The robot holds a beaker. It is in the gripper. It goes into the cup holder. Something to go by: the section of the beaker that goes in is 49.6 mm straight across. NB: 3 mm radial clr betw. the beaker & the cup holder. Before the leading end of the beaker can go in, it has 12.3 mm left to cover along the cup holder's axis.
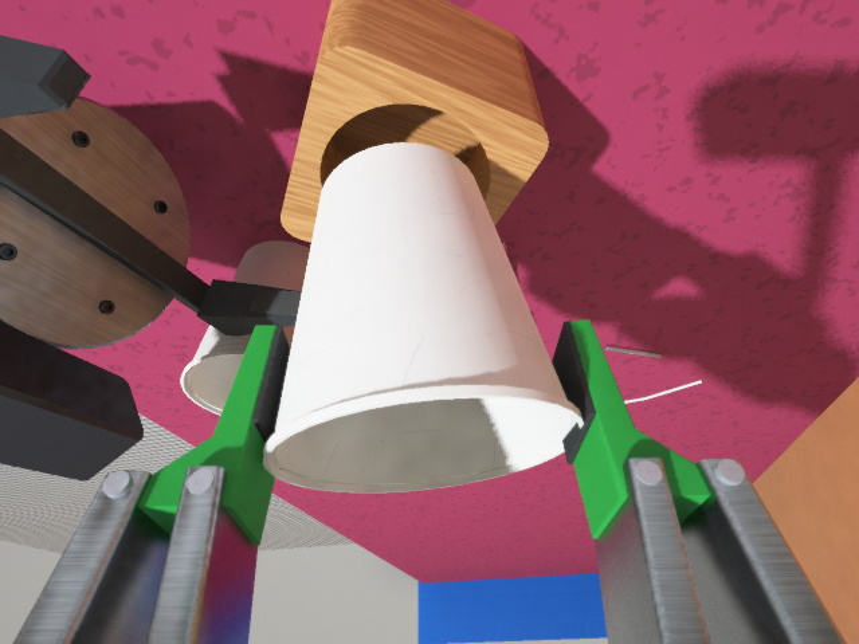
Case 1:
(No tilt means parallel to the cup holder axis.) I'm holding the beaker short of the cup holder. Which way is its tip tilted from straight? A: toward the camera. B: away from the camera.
A
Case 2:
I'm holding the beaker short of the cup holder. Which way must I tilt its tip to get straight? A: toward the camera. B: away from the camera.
B
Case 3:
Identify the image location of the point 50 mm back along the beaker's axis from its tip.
(415, 348)
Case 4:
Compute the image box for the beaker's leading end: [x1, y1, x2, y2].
[320, 142, 478, 257]
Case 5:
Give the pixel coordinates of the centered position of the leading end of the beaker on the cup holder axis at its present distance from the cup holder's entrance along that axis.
(405, 209)
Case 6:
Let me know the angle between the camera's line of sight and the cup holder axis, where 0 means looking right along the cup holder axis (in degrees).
38 degrees
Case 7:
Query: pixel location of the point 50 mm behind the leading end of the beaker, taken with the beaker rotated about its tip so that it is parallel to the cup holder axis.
(397, 340)
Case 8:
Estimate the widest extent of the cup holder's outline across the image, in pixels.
170 px
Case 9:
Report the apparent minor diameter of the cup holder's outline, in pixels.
139 px
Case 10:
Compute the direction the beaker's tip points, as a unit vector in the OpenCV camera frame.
[-0.11, -0.86, 0.51]
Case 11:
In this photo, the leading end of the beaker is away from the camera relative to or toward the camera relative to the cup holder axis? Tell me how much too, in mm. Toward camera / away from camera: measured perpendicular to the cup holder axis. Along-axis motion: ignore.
toward, 0.3 mm
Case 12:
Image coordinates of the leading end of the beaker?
(400, 208)
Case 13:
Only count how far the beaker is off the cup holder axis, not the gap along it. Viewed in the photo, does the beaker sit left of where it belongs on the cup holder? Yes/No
Yes
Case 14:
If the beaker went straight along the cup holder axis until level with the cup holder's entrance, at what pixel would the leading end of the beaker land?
(401, 182)
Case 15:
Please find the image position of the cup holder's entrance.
(405, 183)
